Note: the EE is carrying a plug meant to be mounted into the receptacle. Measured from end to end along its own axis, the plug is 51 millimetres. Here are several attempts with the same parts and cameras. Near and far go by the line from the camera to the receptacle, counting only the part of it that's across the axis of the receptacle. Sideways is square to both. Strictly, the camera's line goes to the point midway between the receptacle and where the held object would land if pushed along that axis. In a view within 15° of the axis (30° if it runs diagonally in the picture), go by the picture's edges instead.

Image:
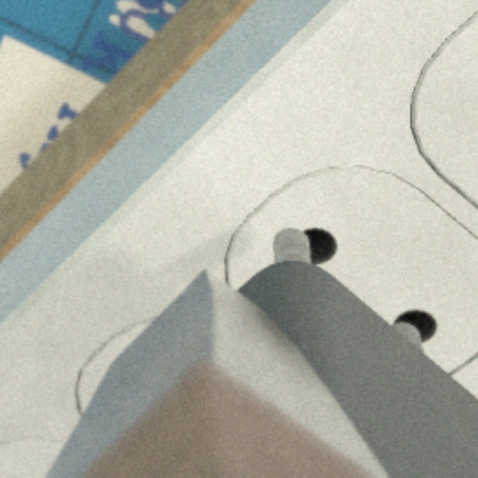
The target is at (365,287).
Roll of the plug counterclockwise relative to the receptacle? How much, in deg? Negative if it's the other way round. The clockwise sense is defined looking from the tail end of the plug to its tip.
0.0

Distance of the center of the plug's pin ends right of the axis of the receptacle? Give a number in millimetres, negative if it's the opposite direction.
-2.4

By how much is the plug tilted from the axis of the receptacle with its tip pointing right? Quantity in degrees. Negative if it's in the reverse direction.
2.1
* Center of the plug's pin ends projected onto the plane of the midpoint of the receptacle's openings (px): (337,251)

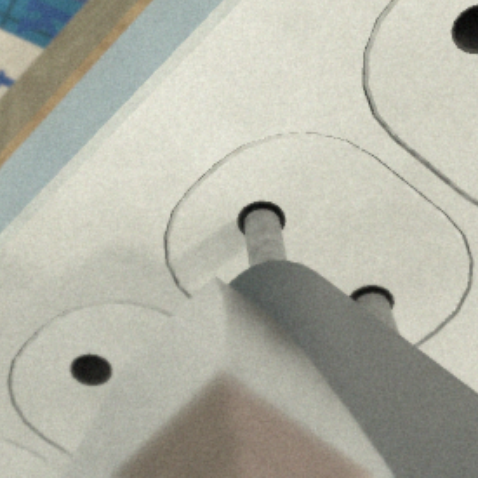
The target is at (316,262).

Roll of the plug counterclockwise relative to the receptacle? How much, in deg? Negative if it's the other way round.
0.0

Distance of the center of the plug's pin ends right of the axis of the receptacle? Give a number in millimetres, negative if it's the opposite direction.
0.0

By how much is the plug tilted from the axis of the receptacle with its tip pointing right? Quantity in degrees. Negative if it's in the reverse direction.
0.0
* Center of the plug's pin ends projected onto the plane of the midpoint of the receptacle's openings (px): (316,262)

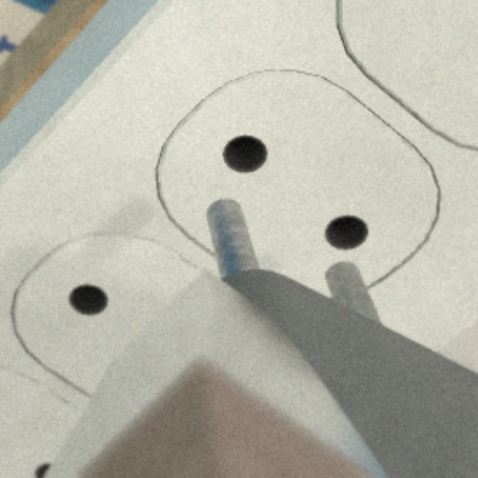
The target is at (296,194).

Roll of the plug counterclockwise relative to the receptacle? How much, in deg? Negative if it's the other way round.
5.0

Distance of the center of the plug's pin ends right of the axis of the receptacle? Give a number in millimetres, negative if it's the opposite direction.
-2.9

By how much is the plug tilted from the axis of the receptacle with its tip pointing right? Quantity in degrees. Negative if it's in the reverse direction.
-5.1
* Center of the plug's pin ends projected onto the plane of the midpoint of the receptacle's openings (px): (273,190)

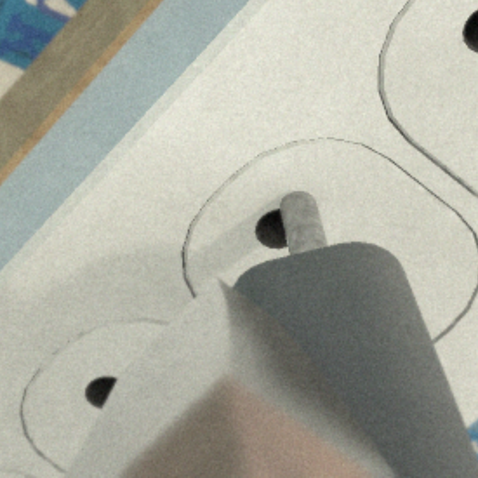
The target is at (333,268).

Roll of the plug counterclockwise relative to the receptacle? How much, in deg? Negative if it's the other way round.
-30.5

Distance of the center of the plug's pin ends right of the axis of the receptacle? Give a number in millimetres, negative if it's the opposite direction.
-1.6

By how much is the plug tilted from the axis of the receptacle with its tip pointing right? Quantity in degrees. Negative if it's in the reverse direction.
5.6
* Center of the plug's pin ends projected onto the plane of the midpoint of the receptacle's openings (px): (316,262)

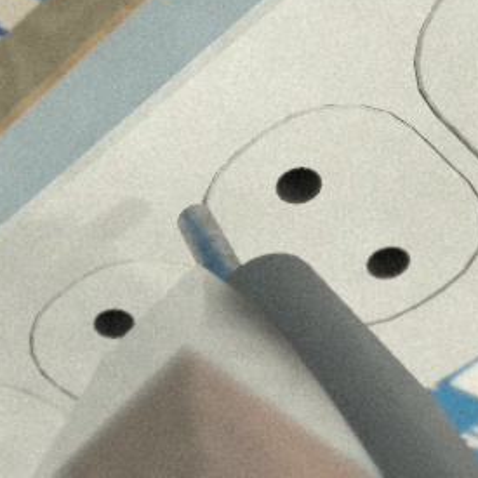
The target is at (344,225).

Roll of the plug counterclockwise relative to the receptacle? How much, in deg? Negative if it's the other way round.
-7.4

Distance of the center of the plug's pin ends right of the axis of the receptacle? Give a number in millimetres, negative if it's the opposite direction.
-14.3

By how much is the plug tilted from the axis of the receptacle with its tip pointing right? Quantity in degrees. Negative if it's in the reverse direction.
-12.5
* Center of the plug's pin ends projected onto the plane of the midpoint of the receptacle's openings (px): (228,223)

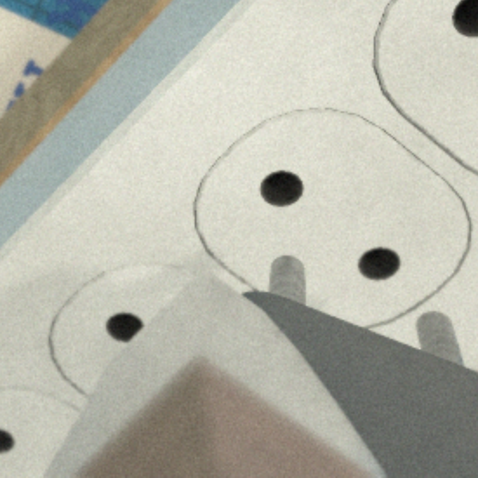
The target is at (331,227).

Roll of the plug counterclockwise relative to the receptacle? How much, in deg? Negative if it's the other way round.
23.5

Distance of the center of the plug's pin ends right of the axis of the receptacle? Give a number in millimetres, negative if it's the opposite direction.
1.0

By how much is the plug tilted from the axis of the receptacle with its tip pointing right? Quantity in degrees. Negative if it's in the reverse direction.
6.0
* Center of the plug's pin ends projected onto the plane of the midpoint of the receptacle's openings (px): (341,235)

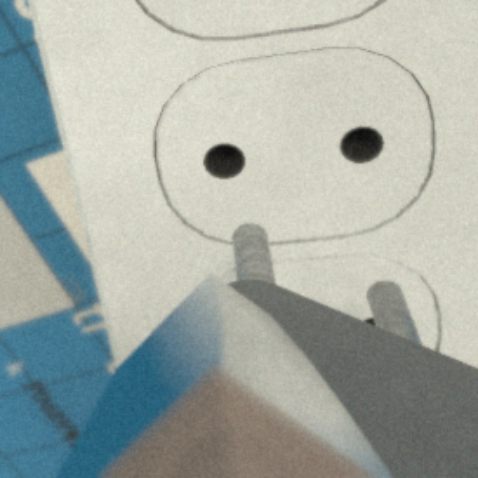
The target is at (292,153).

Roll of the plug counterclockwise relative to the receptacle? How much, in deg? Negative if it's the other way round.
-34.7

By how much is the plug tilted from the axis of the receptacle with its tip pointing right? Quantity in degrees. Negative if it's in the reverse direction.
-0.1
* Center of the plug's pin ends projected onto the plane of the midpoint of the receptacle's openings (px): (299,191)

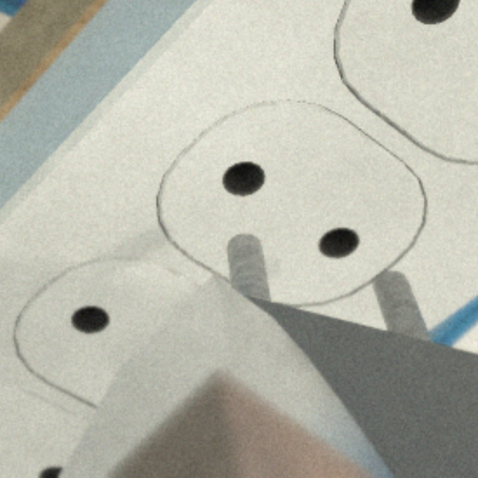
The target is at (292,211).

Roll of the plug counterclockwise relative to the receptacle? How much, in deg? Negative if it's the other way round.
25.0

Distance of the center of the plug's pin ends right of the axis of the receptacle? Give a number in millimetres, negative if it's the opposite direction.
0.7

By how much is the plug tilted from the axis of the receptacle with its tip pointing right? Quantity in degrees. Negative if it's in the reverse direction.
3.9
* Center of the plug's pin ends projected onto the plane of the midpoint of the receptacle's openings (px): (293,198)
